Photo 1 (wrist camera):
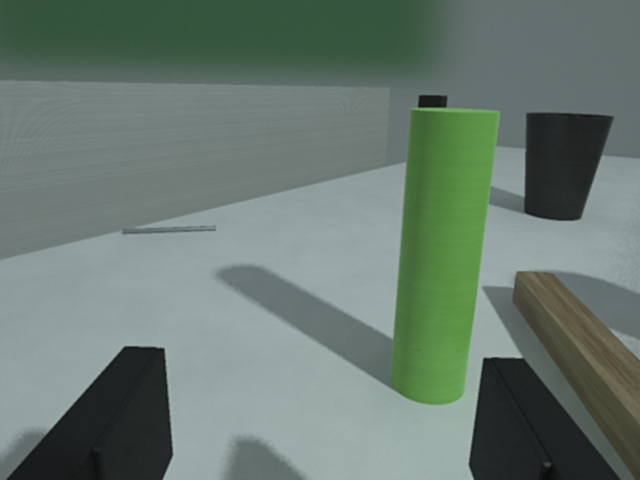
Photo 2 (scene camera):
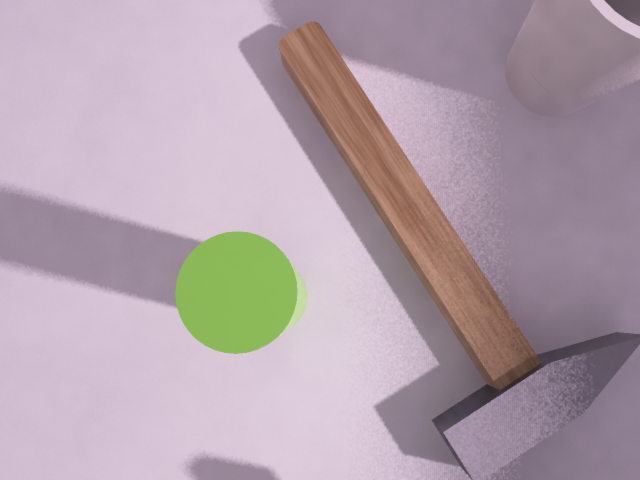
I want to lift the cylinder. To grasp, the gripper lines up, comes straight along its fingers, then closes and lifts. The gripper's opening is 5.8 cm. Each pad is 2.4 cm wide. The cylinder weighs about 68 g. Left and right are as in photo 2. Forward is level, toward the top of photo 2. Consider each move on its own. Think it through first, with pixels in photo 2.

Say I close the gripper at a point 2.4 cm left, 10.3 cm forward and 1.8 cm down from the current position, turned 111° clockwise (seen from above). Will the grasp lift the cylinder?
Open fingertips: (240, 220) and (277, 372)
Their height above the table: 3.8 cm
Way in: clear.
The fingers overlap it by 1.3 cm from their tips.
Width at the pads: 2.8 cm
Once gripped, the pads press on it about 10° from head-on.
Weight: about 68 g
Center of mass: (260, 295)
The pads can hold that.
Answer: Yes.

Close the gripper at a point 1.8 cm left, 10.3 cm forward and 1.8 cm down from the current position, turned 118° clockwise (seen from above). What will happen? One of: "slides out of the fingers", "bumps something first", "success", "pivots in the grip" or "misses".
Open fingertips: (263, 218) and (282, 374)
Their height above the table: 3.8 cm
Way in: clear.
The fingers overlap it by 1.8 cm from their tips.
Width at the pads: 2.9 cm
Once gripped, the pads press on it head-on.
Weight: about 68 g
Center of mass: (260, 295)
The pads can hold that.
Answer: success
